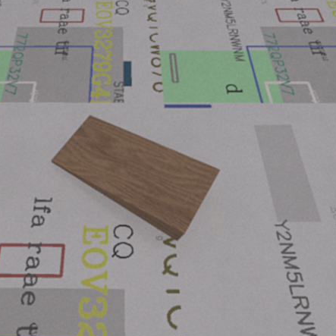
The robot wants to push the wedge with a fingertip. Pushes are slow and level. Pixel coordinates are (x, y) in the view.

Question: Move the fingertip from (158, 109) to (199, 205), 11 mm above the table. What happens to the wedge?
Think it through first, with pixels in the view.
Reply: In the view, it goes mostly down.
The center of mass is at (145, 177).
The push's line passes right of the center of mass.
Pushing down, right of the center of mass, turns it clockwise.
Answer: It slides, and turns clockwise by about 25° (seen from above).
